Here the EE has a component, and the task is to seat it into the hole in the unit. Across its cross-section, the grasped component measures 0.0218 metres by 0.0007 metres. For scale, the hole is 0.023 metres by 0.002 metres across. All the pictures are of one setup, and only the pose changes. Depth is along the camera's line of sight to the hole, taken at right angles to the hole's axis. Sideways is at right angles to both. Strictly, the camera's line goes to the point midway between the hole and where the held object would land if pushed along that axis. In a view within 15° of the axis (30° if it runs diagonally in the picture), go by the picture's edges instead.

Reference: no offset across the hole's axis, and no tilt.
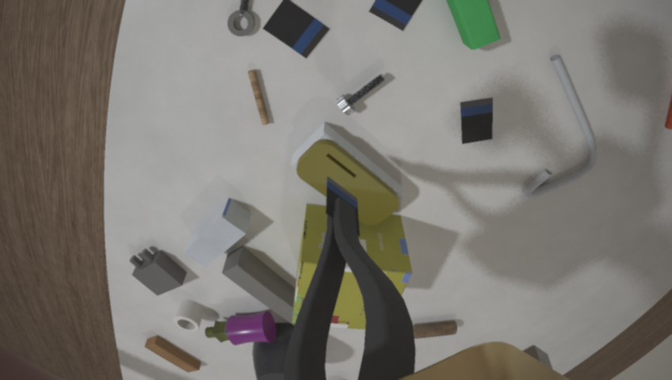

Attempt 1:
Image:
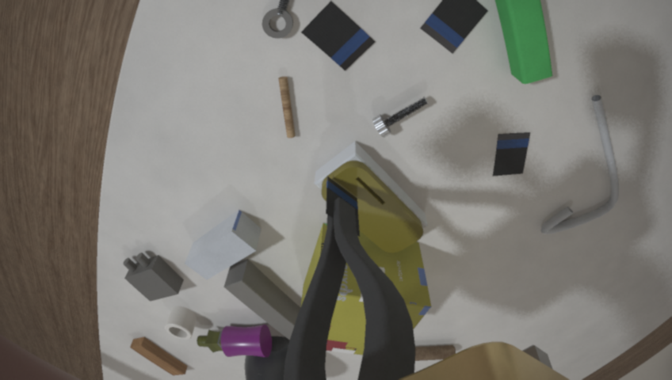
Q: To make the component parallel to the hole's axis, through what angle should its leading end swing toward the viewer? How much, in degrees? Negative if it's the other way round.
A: 0
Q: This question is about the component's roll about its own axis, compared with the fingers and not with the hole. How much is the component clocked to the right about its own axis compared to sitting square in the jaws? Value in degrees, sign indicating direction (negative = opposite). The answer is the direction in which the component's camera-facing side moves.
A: 0
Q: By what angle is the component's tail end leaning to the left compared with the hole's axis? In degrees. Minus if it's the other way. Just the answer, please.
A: -1
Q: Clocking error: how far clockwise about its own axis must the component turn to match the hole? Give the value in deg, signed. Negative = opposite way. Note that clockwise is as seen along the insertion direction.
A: 5

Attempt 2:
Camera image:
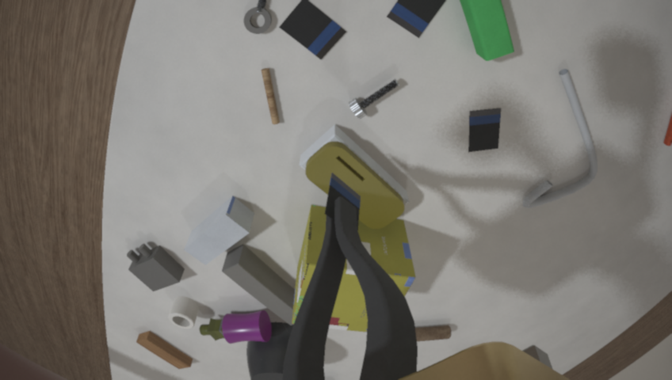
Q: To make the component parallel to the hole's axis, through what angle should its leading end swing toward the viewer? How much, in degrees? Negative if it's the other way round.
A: -5
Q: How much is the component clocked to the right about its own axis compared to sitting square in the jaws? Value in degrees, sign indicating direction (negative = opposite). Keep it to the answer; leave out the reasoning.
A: 3
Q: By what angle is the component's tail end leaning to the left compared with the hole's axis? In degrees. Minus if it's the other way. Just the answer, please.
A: 6
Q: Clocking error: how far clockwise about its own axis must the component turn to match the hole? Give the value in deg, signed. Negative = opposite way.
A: 0

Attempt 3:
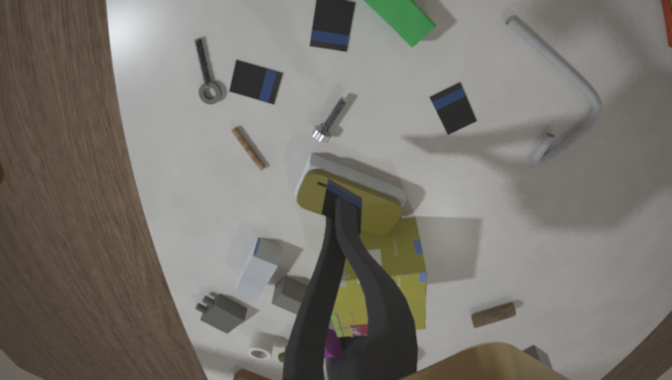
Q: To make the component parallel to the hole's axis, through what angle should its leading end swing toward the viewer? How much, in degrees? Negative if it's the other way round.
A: 1
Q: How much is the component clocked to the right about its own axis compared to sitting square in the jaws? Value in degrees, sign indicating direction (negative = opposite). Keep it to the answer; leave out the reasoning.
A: -10
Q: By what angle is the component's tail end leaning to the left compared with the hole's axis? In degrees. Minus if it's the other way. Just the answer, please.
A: 3
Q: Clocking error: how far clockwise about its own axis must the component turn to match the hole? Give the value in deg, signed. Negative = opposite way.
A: -9

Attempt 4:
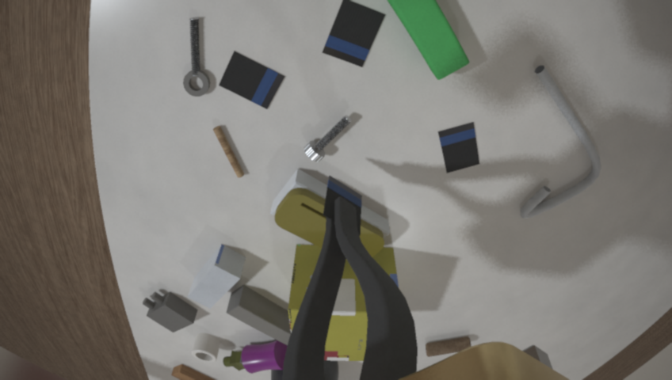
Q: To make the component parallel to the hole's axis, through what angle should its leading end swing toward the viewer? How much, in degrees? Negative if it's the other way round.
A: -3
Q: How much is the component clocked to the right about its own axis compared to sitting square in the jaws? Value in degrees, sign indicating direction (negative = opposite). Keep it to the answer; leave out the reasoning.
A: -6
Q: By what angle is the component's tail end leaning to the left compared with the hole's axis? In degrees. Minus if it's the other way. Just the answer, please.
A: 4
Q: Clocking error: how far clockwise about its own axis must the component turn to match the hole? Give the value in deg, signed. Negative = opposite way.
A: -1

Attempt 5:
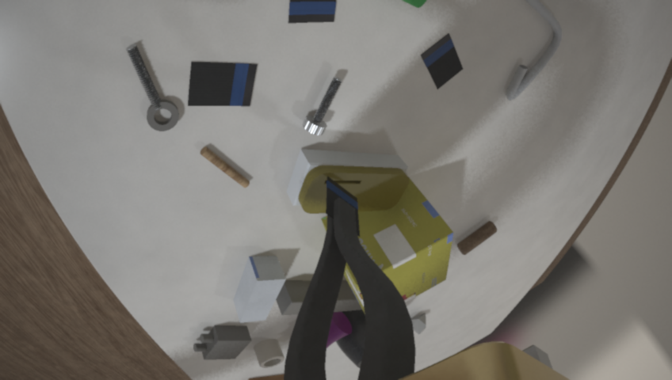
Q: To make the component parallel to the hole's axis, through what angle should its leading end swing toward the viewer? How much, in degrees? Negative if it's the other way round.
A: 18
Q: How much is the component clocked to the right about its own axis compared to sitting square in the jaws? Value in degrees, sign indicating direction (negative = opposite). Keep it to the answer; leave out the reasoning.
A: 0
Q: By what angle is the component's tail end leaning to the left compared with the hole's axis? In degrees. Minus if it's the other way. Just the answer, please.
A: 17
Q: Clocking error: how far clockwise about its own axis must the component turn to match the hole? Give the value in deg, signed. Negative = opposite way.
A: -23

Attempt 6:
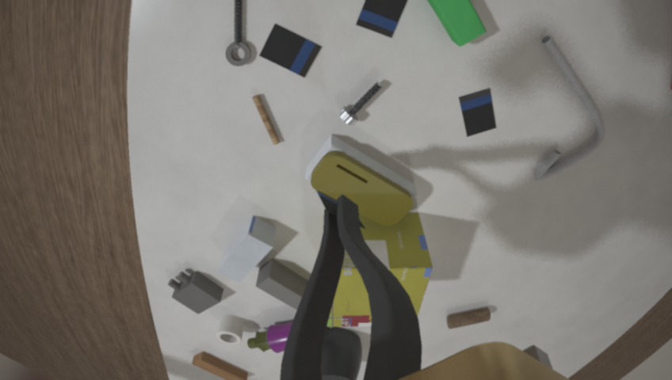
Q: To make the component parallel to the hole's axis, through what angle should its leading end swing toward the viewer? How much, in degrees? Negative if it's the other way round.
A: 18
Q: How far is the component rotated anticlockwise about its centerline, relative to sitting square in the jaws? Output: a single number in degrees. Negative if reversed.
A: 11
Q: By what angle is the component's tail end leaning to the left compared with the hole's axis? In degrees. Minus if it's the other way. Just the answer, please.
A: -12
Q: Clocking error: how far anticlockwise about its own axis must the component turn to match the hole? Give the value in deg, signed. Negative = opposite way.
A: -1

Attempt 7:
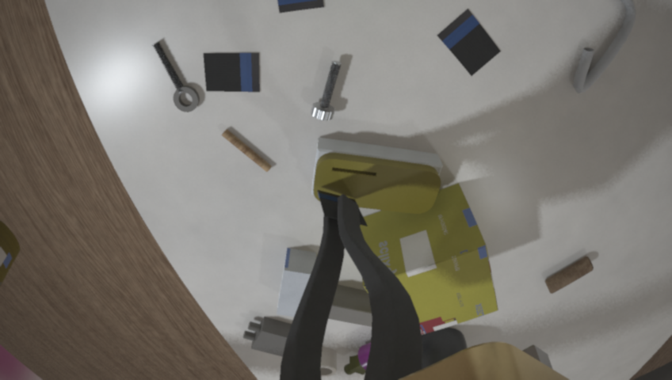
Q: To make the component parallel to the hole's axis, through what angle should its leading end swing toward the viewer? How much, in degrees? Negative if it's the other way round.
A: 13
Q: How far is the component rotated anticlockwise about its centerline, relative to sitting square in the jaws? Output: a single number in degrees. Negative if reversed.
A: 23
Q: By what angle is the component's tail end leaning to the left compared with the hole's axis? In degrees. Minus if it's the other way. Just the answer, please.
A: -10
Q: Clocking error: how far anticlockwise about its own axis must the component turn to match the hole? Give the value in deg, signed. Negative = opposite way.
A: 12
